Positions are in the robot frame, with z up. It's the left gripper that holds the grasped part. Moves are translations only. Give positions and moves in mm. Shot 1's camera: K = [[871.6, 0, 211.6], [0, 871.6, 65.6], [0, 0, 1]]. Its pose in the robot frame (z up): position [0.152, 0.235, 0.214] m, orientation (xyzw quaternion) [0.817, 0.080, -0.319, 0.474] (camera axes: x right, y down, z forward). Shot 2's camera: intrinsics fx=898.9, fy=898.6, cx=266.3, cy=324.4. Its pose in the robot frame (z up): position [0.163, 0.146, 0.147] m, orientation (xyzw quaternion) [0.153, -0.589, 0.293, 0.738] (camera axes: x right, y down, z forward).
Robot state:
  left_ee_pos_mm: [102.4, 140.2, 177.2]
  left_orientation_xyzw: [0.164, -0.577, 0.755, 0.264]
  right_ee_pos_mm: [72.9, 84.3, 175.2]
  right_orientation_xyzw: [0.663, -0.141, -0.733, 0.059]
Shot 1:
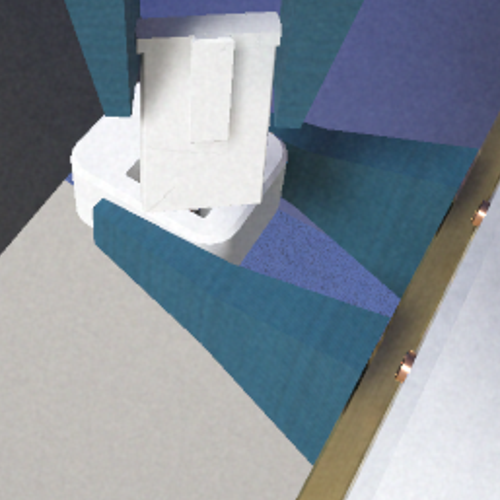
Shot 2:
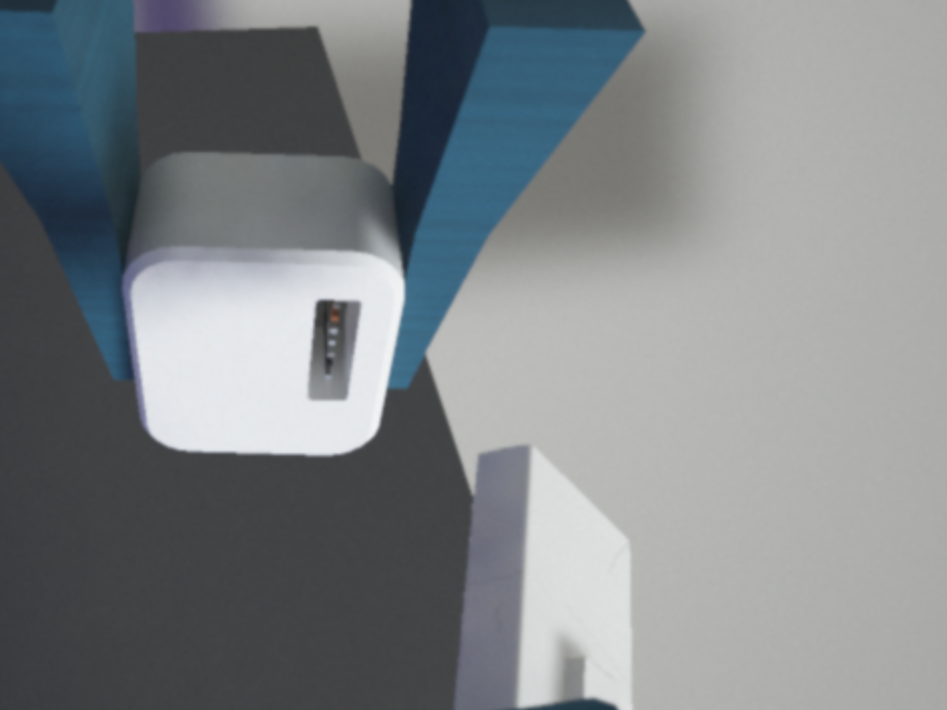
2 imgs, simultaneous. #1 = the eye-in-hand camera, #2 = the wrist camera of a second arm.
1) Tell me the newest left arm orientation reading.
[0.164, -0.577, 0.755, 0.264]
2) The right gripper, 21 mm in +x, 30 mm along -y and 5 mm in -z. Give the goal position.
[93.9, 54.3, 170.2]
